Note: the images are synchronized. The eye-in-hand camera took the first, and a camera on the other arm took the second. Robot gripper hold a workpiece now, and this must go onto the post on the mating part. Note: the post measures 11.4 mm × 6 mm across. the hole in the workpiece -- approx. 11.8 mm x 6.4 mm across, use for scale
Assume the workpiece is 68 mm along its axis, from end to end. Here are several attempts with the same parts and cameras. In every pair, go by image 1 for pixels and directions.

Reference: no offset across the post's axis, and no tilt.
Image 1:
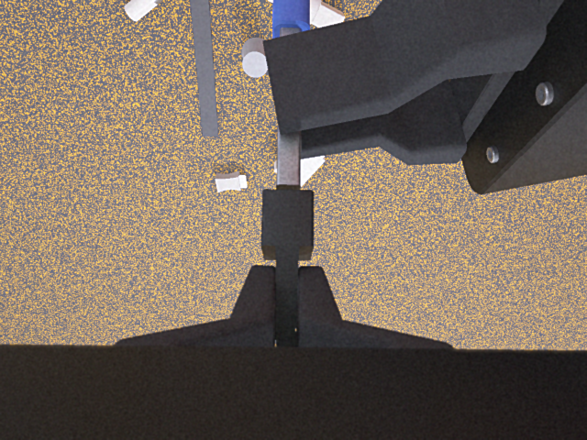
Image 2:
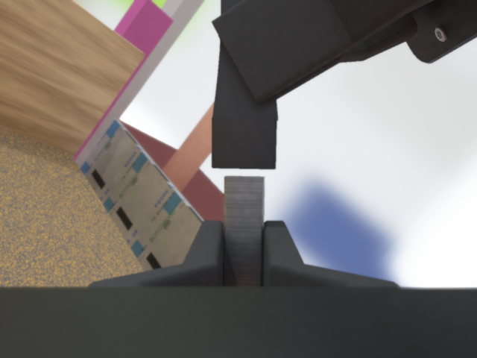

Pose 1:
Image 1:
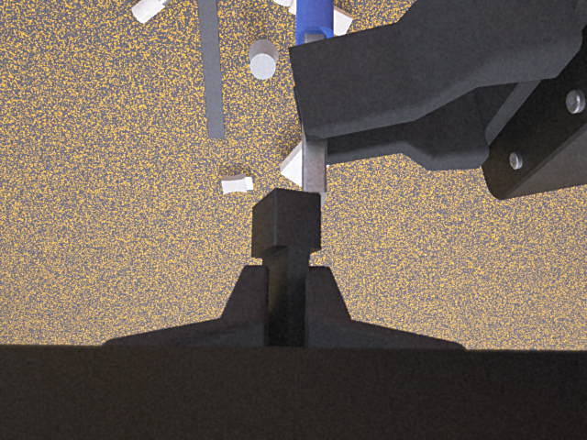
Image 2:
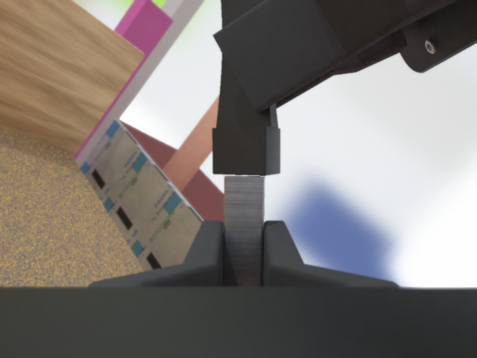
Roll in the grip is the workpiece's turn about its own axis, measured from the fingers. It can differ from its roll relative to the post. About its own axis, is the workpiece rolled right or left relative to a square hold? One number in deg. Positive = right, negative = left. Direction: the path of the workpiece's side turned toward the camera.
22
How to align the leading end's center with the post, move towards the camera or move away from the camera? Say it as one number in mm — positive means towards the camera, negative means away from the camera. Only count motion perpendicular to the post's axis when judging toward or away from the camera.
-0.2
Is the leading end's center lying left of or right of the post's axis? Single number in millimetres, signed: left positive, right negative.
7.2

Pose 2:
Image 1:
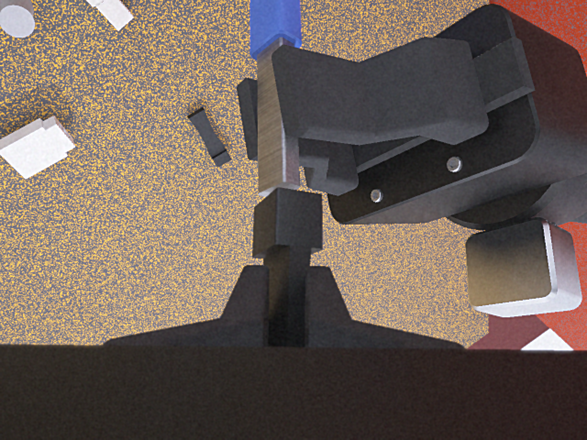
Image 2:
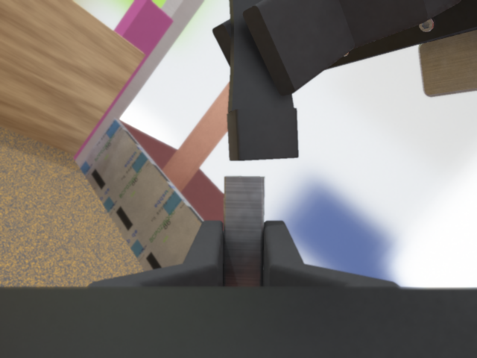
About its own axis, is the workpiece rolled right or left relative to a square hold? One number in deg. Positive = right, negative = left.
22
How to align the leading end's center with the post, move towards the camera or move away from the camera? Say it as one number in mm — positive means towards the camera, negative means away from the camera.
-4.9
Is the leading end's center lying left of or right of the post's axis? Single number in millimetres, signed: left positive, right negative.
-2.0

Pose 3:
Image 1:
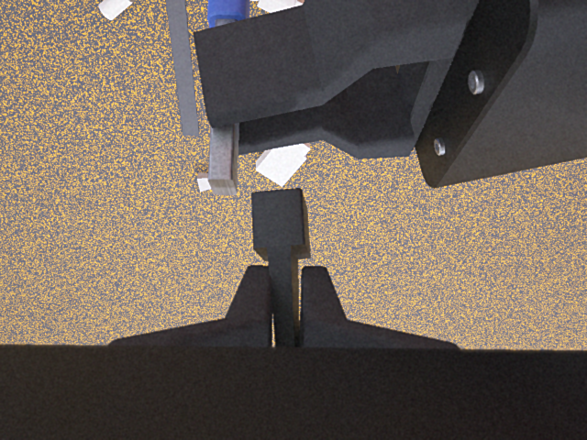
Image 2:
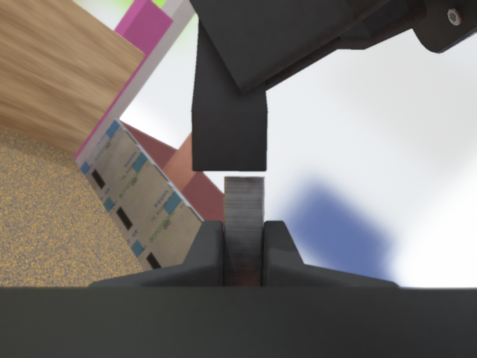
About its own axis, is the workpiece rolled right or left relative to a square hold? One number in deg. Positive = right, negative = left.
-7
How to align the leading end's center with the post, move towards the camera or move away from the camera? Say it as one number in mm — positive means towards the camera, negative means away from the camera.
1.7
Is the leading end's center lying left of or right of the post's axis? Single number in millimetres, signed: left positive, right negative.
-14.5
